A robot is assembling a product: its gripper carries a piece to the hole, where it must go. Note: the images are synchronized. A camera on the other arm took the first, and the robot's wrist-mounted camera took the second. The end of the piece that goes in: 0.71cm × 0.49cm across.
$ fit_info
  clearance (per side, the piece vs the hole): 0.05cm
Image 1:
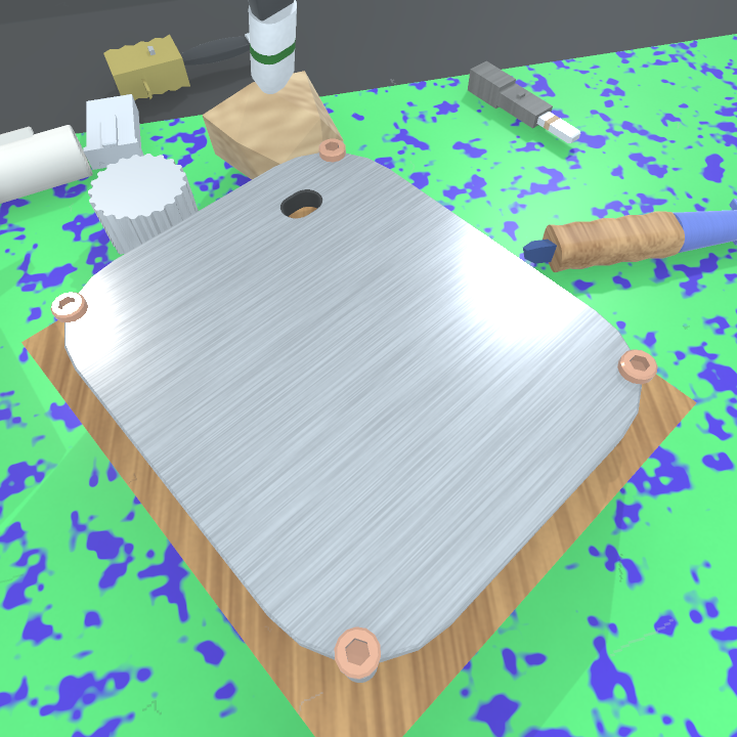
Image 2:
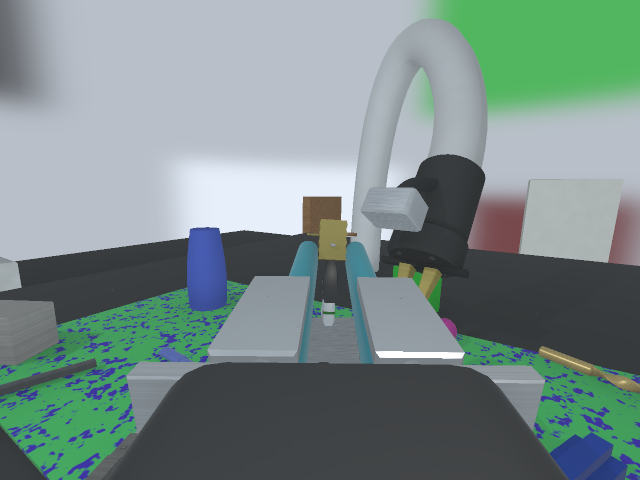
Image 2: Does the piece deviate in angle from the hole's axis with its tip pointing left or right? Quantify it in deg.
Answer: 1° left
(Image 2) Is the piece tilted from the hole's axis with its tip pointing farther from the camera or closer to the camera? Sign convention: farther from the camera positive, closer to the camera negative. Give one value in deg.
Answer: -16
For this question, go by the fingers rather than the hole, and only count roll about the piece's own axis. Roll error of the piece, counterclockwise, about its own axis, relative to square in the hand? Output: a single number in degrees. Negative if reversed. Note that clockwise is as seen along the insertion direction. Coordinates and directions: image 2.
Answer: 5
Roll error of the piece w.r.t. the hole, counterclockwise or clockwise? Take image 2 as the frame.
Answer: counterclockwise
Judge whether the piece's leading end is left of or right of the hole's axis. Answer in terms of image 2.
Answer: right
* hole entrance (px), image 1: (301, 203)
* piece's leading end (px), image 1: (272, 84)
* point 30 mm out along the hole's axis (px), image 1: (279, 51)
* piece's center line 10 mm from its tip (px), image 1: (272, 28)
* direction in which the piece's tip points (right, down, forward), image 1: [-0.15, 0.33, 0.93]
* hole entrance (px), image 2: (323, 365)
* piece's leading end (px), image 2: (328, 325)
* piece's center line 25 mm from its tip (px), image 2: (330, 283)
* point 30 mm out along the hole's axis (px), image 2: (324, 318)
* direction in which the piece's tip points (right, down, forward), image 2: [-0.05, 0.99, -0.10]
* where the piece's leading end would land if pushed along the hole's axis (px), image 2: (327, 364)
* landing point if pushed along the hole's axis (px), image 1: (293, 209)
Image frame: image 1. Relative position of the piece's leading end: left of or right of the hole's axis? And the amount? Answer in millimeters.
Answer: 2 mm left
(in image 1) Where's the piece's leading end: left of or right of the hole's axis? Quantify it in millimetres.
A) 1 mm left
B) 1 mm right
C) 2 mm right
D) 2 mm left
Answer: D
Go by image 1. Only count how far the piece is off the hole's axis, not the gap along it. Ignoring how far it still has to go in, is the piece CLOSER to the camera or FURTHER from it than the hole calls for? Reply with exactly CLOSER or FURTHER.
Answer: CLOSER
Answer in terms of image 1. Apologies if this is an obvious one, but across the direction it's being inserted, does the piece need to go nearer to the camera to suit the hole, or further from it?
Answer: further
